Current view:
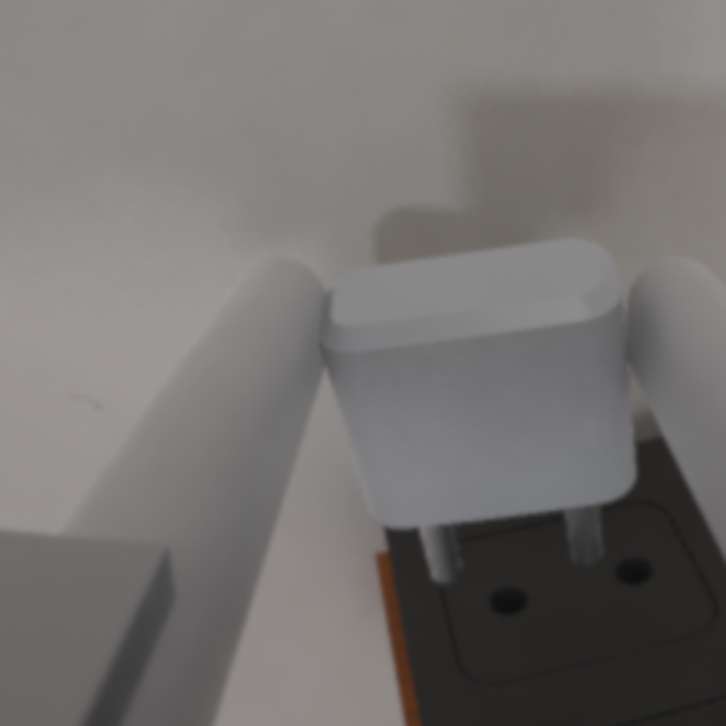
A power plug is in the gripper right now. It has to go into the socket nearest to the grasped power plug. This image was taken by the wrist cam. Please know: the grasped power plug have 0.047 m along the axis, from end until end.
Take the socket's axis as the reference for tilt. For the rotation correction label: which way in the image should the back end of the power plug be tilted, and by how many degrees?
Right, 3°
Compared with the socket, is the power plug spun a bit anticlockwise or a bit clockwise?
clockwise
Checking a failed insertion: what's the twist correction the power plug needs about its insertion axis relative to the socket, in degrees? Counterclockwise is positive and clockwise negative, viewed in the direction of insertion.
10°
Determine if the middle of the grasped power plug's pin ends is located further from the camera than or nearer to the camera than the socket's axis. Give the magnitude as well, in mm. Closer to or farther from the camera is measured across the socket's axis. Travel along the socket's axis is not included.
5.2 mm nearer
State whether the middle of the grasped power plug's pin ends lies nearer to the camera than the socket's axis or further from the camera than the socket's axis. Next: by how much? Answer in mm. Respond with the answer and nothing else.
5.2 mm nearer
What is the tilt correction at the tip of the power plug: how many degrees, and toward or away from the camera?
4° toward the camera
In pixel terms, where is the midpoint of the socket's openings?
(571, 586)
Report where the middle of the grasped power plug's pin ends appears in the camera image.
(517, 565)
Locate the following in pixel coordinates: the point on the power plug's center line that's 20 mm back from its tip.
(498, 462)
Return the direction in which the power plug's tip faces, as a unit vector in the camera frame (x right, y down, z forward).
[0.16, 0.88, 0.44]
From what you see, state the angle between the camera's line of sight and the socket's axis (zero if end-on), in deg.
43
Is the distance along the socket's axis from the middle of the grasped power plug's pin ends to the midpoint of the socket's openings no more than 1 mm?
No
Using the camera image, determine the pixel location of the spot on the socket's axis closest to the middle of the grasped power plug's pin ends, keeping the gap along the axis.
(568, 534)
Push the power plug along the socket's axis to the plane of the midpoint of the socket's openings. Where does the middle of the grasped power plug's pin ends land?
(522, 616)
